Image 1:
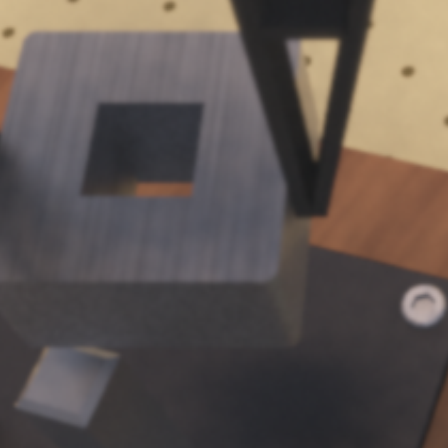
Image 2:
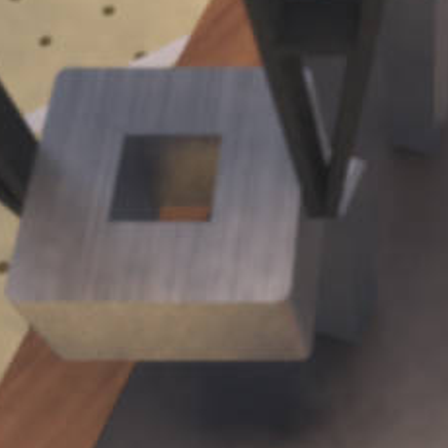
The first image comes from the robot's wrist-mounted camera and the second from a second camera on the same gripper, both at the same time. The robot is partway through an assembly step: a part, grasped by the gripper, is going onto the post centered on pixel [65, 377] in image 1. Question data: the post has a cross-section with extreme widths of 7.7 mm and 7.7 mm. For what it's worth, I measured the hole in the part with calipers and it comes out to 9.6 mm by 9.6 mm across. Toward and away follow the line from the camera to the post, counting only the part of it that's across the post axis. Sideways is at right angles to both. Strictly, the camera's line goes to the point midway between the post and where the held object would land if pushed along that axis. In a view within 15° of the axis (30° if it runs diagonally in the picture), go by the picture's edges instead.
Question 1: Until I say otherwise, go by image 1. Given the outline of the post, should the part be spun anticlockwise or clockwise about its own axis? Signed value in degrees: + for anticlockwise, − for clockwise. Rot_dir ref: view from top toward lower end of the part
-17
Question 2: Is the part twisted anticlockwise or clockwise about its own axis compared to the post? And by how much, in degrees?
anticlockwise, 17 degrees
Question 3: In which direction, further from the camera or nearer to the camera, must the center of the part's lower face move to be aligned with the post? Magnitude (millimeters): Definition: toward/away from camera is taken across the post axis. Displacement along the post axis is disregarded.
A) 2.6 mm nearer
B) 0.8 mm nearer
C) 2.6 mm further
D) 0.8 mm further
A
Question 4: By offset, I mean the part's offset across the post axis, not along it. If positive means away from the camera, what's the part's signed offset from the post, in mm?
+2.6 mm
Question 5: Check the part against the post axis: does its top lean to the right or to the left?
right
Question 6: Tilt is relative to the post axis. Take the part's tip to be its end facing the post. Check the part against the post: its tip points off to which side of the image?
Left
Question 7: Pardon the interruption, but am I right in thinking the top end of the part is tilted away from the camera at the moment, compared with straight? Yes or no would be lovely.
No
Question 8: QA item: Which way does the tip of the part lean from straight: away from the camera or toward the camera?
The tip leans 3° away from the camera.
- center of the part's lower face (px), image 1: (179, 225)
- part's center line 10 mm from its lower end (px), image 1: (155, 174)
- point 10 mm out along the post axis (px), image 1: (26, 336)
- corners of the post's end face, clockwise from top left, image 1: (52, 342), (106, 357), (78, 414), (23, 398)
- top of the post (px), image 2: (322, 175)
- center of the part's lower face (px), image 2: (200, 246)
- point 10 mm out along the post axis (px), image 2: (316, 130)
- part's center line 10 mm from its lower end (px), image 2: (177, 200)
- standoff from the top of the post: 6.8 mm
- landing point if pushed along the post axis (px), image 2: (210, 273)
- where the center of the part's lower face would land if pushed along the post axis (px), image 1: (197, 257)
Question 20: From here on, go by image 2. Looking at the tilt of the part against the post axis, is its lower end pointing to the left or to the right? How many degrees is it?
right, 3 degrees
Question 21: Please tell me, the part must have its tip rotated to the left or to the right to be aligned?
To the left.
